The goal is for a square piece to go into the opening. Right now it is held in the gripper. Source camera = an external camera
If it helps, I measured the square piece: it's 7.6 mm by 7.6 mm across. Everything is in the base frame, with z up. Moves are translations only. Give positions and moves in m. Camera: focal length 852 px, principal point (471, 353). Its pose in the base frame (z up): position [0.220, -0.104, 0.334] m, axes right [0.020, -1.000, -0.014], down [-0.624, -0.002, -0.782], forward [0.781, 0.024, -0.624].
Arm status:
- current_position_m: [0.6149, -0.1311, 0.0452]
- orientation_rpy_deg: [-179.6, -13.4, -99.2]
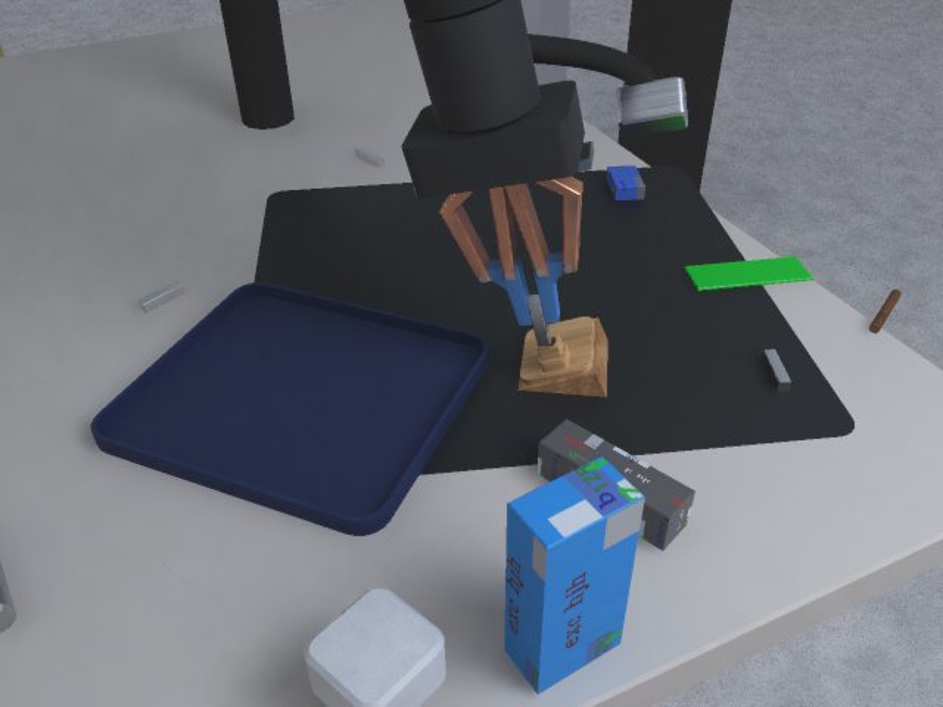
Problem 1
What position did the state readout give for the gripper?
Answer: [0.6149, -0.1311, 0.0452]
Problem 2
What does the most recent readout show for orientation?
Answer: [-179.6, -13.4, -99.2]
